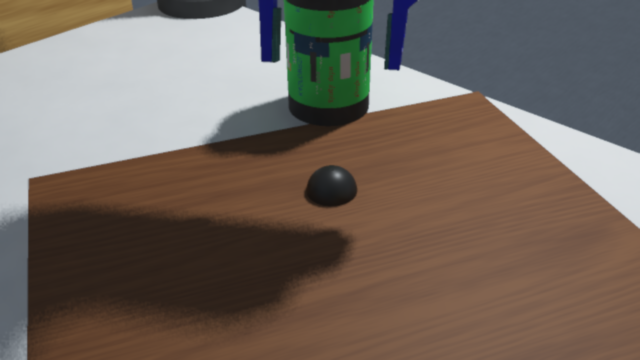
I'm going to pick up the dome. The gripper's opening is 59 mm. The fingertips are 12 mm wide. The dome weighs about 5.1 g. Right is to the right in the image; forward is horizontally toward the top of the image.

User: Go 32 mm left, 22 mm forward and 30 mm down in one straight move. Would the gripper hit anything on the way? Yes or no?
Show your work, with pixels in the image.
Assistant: Path of the gripper's tip: [330, 65] to [277, 94]
Height above the table: 84 mm to 55 mm
Nothing is in the way.
Answer: No
